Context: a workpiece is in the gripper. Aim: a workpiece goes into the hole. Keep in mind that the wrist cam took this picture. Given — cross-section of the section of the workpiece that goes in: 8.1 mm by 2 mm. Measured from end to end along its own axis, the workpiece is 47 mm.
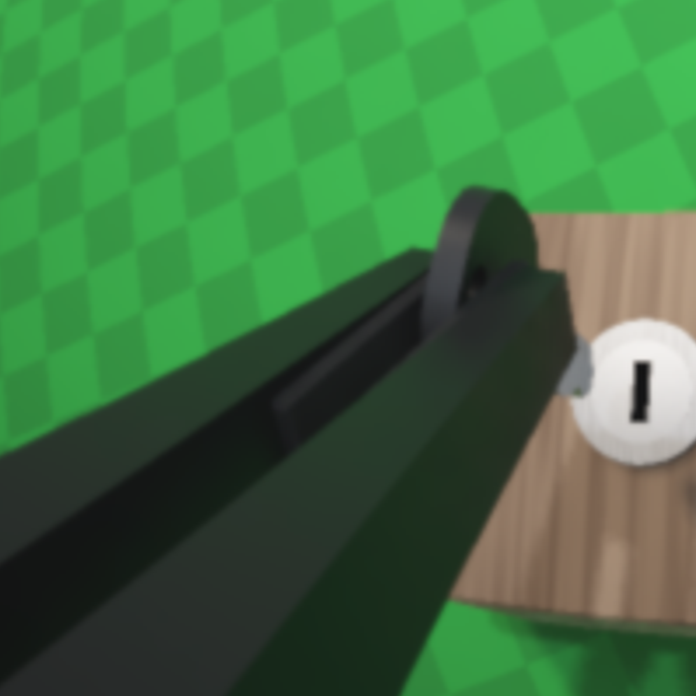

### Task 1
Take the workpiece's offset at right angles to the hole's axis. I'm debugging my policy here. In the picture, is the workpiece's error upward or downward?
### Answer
Downward
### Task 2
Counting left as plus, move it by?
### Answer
-1 mm
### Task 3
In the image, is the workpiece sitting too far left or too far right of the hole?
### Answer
Left
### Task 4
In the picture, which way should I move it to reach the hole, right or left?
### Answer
right
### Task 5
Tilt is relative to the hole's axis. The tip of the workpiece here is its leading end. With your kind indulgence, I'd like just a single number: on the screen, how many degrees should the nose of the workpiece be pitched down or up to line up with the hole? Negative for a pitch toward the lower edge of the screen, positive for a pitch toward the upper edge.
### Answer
-3°
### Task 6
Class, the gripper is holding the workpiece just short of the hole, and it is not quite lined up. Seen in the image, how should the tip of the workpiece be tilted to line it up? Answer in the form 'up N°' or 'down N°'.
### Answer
down 3°
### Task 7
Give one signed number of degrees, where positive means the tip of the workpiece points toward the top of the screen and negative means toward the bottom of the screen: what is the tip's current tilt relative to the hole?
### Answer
3
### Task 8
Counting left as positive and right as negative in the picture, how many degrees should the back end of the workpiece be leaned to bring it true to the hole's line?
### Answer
11°
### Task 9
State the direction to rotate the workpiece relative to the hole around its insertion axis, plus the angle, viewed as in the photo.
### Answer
counterclockwise, 6°
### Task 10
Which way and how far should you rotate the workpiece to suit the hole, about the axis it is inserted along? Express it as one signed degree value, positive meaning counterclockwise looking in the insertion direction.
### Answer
+6°
